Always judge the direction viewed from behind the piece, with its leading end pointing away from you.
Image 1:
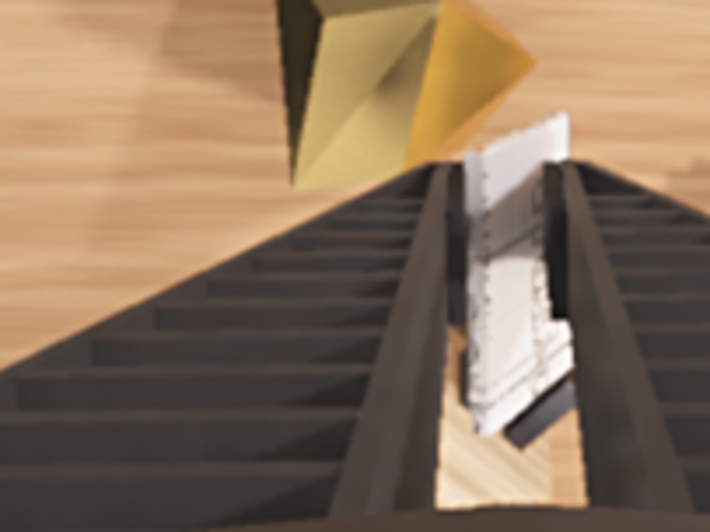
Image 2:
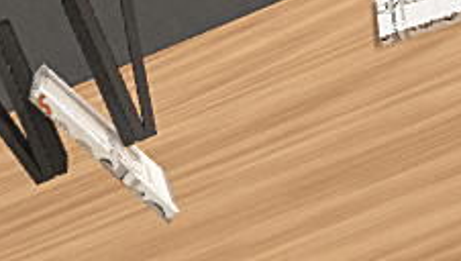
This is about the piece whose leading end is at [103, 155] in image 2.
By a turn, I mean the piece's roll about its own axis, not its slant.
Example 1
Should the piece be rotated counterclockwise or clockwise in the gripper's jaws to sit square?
Counterclockwise
